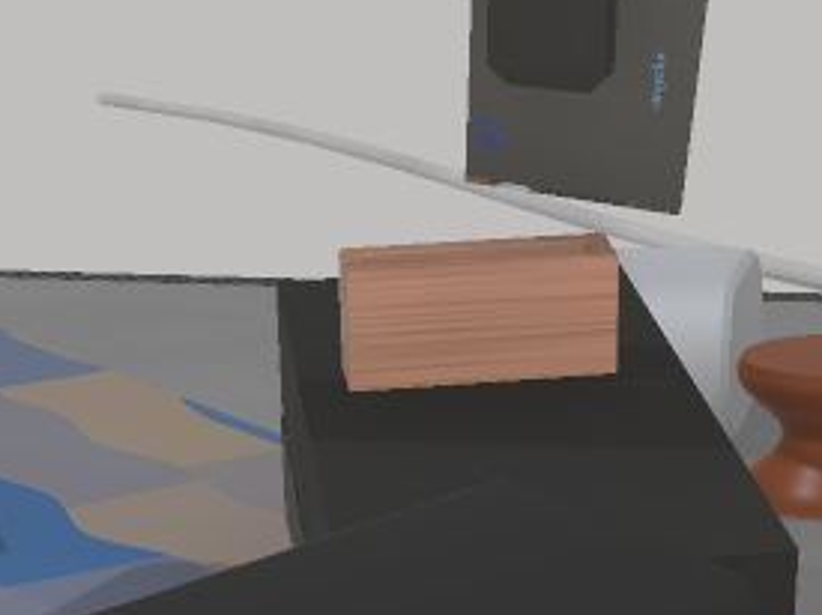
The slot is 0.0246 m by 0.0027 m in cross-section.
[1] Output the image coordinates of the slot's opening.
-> (478, 251)

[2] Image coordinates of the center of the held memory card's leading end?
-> (573, 193)

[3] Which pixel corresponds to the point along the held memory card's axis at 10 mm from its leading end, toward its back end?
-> (578, 121)

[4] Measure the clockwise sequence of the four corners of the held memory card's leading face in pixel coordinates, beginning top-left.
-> (469, 171), (682, 204), (679, 216), (465, 183)

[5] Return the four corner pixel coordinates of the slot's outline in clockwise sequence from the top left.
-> (364, 254), (586, 240), (591, 248), (367, 262)

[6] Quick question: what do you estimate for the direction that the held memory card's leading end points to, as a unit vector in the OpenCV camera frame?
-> [-0.03, 0.69, 0.72]

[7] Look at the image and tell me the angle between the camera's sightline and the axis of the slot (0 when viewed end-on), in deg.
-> 69.6

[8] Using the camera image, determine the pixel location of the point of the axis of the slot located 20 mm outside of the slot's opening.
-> (477, 71)

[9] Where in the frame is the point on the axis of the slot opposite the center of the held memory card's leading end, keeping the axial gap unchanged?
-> (478, 214)

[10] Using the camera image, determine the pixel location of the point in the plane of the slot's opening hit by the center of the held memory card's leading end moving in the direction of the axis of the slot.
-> (572, 230)

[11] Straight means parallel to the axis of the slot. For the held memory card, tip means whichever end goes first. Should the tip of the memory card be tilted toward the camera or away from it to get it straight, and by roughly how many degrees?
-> Toward the camera, 20.6°

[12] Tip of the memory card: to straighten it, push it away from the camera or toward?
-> Toward

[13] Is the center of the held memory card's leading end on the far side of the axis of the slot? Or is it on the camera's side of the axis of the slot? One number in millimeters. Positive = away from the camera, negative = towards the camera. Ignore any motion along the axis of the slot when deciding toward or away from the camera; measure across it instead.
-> 6.9

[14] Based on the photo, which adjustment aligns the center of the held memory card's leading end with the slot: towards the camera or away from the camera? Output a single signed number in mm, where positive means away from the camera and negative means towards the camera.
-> -6.9

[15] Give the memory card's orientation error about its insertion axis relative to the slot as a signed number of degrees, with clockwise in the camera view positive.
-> 20.9°
